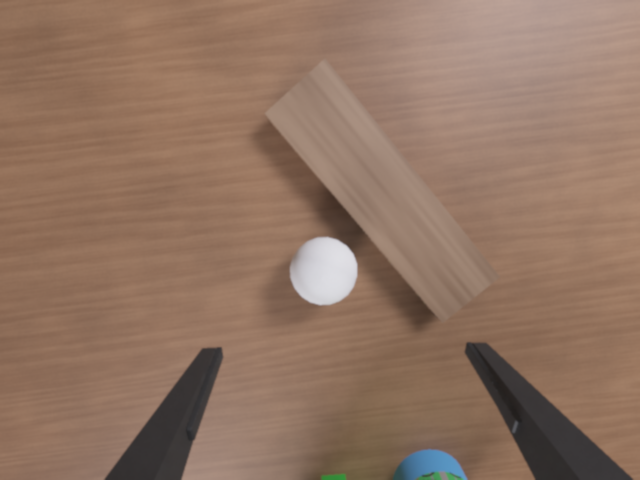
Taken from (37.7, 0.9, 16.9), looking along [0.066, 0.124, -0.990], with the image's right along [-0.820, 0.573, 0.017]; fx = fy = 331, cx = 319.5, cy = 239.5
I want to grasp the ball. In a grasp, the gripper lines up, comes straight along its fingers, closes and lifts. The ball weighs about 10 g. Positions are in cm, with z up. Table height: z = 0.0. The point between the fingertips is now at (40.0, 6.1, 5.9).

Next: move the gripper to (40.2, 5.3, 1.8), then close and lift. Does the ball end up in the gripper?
No.

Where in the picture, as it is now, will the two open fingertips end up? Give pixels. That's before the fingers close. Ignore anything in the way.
(234, 300) and (414, 297)

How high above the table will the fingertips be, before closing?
1.8 cm
